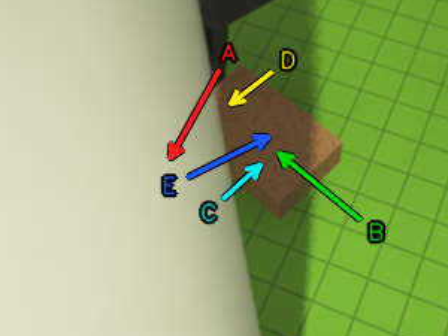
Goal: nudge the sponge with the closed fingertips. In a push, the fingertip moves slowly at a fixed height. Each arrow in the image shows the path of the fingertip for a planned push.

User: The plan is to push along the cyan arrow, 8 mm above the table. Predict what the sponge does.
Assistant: It slides, and turns counterclockwise by about 10° (seen from above).
